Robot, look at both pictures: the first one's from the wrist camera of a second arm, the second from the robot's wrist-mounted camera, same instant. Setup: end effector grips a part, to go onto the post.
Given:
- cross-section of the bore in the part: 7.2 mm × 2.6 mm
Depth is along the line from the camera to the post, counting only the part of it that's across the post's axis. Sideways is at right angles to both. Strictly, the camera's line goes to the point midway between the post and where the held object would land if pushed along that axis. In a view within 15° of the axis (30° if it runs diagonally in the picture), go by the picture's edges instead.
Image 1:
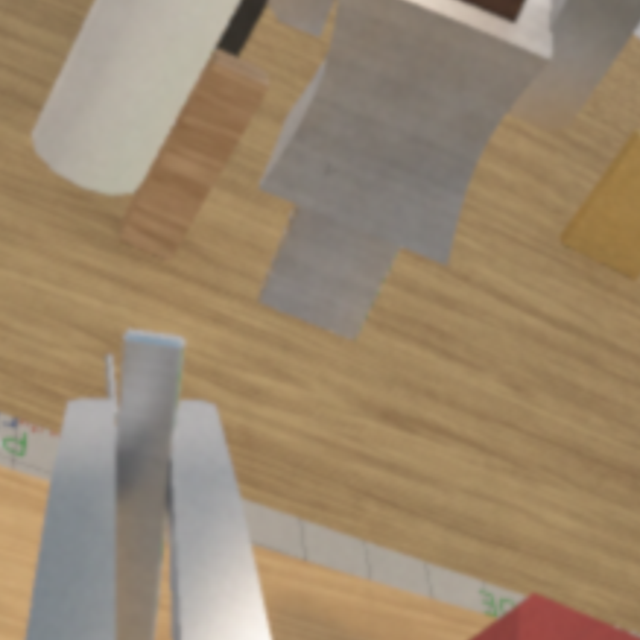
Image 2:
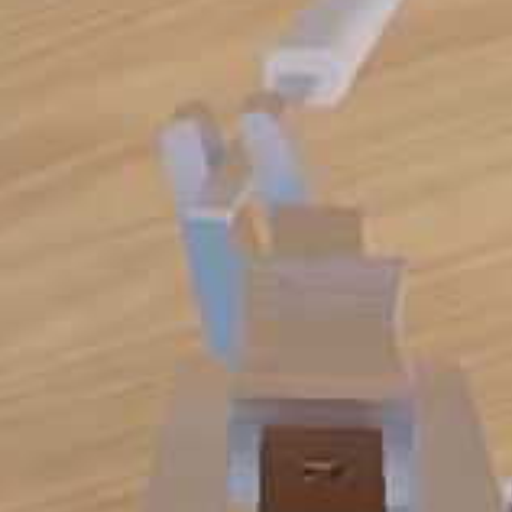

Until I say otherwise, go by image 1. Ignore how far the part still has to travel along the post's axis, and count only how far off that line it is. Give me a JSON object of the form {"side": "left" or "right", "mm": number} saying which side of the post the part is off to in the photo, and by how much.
{"side": "right", "mm": 16.1}
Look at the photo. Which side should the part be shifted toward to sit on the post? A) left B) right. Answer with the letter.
A
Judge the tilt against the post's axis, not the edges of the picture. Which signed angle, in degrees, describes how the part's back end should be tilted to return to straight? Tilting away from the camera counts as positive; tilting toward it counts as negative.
+12°
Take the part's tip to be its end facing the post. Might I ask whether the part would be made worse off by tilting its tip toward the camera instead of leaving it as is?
No
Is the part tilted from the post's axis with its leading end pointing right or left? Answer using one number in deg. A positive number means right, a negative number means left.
-12
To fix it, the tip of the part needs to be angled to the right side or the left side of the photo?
It needs to be angled to the right side.
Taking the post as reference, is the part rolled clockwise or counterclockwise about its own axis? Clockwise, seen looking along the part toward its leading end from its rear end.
Clockwise
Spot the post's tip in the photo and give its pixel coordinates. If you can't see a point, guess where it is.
(154, 334)
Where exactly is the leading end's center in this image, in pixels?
(311, 305)
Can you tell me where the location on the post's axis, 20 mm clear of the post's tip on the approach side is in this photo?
(168, 159)
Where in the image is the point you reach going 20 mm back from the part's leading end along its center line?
(378, 154)
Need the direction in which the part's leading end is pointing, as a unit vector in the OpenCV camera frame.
[-0.23, 0.70, 0.67]
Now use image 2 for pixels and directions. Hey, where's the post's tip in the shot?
(204, 217)
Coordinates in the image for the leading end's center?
(316, 225)
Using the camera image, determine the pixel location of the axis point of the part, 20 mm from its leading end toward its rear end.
(317, 330)
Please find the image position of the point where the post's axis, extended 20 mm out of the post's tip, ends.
(156, 286)
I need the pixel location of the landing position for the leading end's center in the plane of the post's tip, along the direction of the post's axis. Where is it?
(324, 209)
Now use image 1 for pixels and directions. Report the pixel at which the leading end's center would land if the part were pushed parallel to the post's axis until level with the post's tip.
(305, 345)
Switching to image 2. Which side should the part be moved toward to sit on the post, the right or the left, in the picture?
left
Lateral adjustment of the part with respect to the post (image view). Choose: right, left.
Left
